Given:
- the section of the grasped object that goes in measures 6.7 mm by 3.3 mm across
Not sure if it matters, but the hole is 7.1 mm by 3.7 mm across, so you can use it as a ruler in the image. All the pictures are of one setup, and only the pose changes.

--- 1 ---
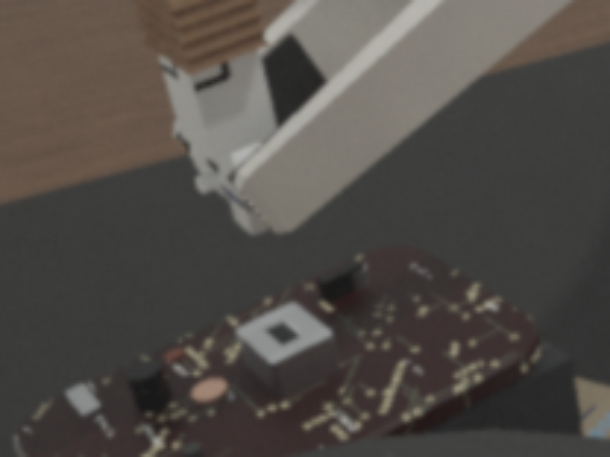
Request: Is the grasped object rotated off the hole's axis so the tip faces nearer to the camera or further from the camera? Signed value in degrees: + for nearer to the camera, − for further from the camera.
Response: -4
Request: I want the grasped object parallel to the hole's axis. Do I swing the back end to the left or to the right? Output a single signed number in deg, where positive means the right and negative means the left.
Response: -1
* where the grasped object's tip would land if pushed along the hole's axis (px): (282,332)

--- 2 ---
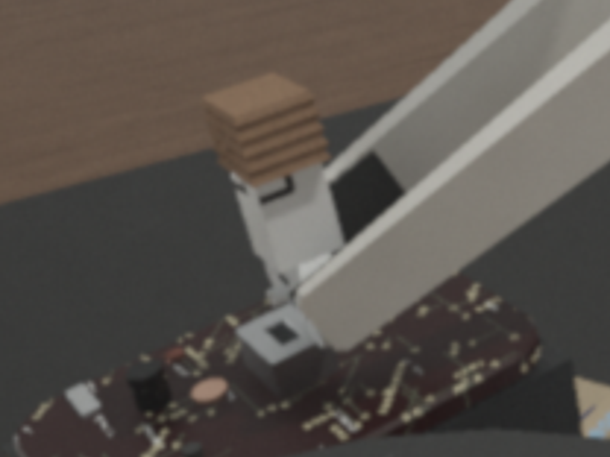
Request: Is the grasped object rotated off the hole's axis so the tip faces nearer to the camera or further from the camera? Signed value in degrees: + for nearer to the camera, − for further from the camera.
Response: 5
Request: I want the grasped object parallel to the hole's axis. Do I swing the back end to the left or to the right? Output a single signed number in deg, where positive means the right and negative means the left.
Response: 1
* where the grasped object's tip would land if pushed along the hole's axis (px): (325,341)

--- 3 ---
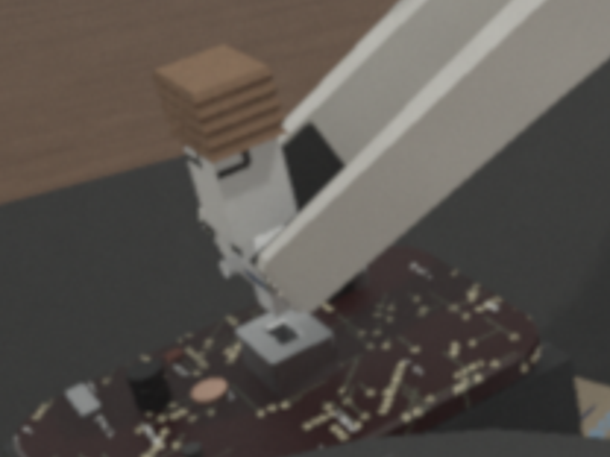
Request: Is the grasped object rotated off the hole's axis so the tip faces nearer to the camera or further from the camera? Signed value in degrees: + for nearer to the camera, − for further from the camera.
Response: 0
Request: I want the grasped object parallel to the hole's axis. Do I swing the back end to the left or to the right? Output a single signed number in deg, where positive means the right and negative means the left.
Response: 0
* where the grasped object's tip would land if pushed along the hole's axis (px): (283,331)

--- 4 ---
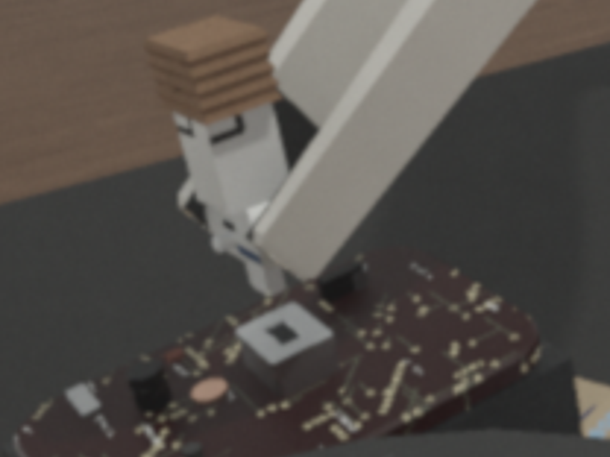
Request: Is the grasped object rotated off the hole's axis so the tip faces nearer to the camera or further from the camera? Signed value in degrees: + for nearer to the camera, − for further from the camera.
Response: 5
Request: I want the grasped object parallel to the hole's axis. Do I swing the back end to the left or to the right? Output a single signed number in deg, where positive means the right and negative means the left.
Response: -1
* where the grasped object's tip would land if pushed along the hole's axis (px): (284,342)
